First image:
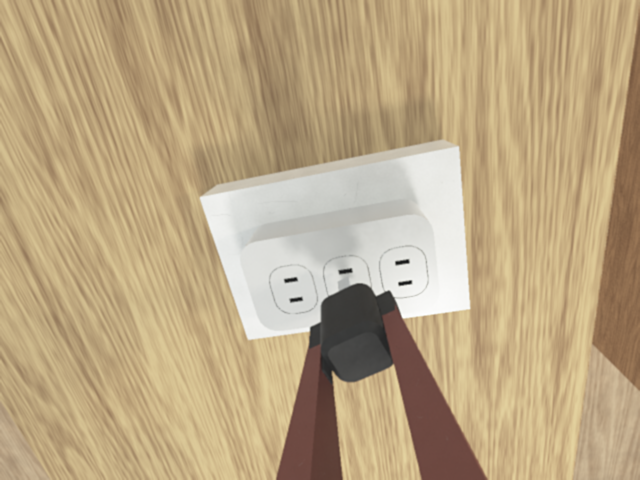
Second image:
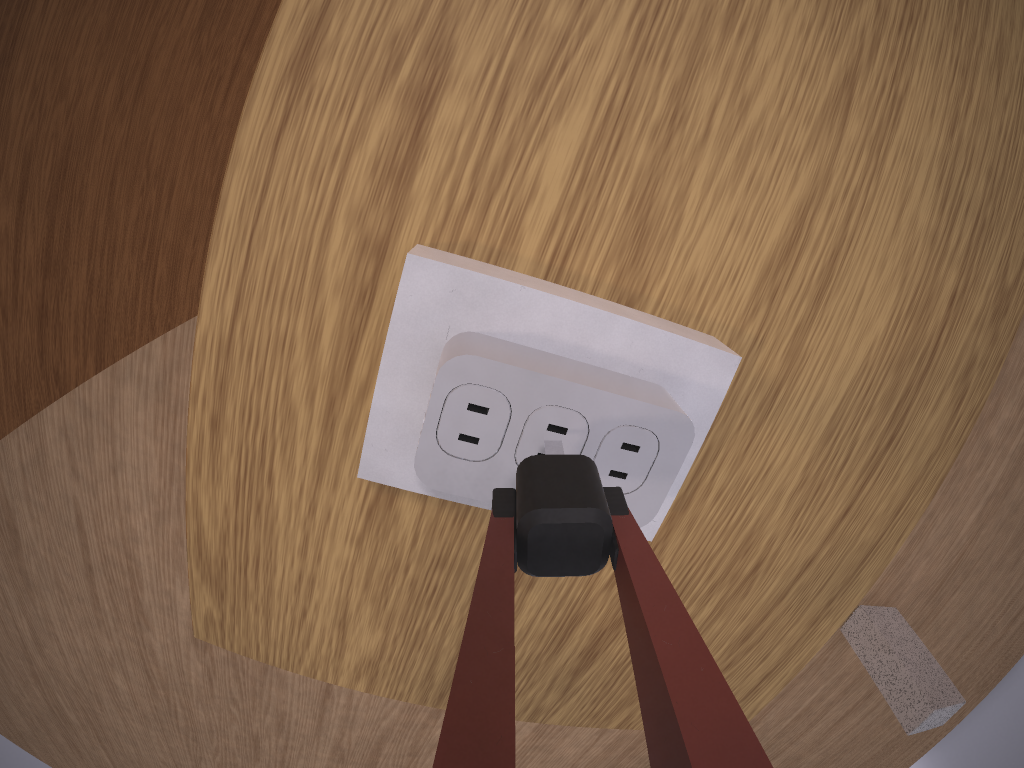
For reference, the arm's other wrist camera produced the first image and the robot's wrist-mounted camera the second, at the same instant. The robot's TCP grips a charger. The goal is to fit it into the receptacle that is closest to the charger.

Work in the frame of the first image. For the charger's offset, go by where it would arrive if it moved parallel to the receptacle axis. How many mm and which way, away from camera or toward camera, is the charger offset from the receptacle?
0.8 mm toward the camera.
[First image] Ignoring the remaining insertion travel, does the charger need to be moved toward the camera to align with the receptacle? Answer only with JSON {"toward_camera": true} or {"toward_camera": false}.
{"toward_camera": false}
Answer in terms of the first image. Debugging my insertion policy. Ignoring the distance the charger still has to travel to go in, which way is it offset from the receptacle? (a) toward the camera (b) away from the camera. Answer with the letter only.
a
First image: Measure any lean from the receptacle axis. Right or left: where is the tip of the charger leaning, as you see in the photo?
left
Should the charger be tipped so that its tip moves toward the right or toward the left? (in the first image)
Its tip should move toward the right.
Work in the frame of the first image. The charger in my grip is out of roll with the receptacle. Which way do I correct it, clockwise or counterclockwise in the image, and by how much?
Clockwise, by 17°.
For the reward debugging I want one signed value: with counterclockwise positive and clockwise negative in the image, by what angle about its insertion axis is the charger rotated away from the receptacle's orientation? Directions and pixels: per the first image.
17°
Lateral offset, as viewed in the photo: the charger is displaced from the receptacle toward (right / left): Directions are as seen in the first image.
Right
